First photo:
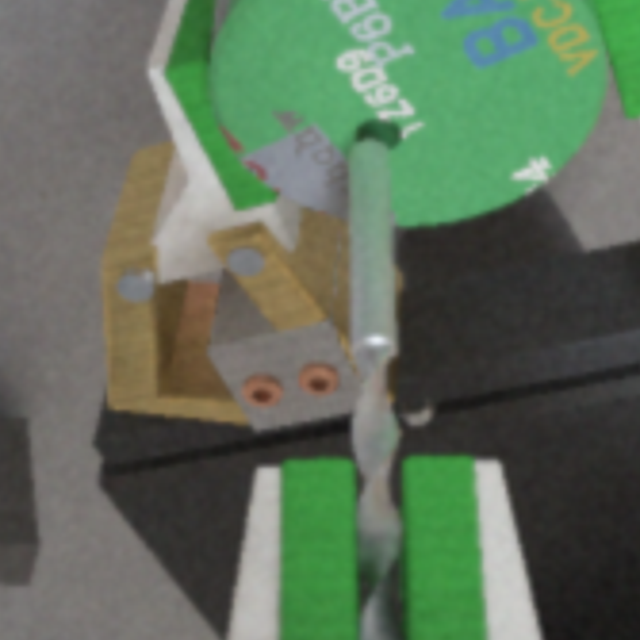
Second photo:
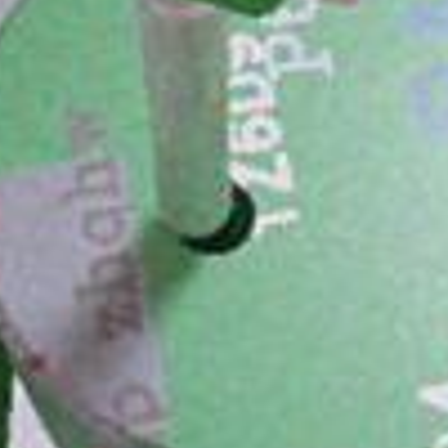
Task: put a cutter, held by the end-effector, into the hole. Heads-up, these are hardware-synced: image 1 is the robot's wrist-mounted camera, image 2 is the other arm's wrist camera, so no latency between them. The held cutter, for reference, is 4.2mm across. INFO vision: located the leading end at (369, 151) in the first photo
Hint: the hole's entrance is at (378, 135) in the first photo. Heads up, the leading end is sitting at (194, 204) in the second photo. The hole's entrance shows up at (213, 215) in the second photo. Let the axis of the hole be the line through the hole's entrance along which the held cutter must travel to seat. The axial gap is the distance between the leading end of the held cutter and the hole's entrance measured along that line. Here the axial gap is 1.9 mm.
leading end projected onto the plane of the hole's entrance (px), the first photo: (368, 139)
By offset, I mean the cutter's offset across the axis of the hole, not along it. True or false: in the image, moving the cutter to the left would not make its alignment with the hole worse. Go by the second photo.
False
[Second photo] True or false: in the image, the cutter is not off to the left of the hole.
False
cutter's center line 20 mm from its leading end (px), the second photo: (185, 43)
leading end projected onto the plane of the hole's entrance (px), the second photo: (195, 216)
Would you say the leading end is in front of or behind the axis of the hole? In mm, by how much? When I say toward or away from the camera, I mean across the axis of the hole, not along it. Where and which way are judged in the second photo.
in front, 0.1 mm
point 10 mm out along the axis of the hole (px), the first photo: (380, 204)
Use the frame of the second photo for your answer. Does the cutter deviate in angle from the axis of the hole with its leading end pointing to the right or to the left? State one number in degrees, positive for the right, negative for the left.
0
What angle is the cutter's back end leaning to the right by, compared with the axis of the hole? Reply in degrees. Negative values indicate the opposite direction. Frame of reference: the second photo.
0
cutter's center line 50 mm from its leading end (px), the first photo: (380, 580)
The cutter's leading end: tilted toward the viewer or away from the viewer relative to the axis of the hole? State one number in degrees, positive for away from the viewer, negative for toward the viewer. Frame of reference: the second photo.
0
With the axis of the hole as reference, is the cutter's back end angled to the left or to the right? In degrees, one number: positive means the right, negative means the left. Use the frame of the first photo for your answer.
0
